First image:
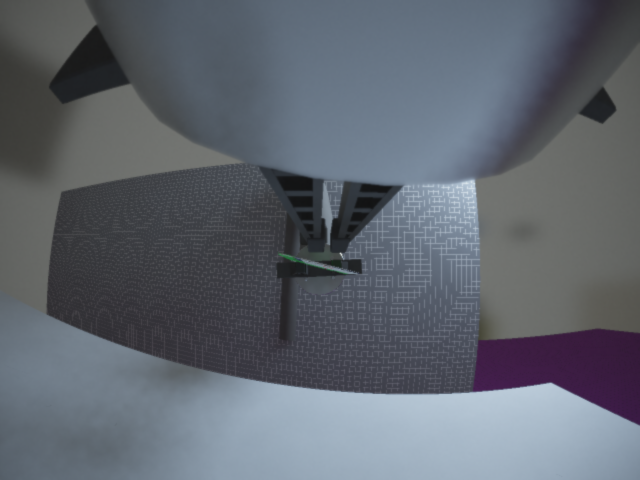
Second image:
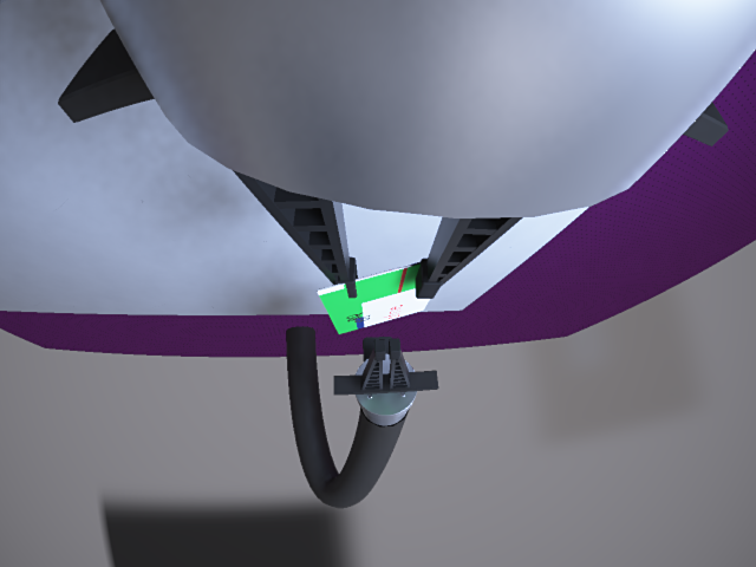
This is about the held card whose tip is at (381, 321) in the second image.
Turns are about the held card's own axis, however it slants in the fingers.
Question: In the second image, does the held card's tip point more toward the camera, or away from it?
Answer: away

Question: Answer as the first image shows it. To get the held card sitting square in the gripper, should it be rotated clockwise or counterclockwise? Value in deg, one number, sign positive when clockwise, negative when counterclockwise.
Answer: -17

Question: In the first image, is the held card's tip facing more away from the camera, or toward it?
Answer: toward
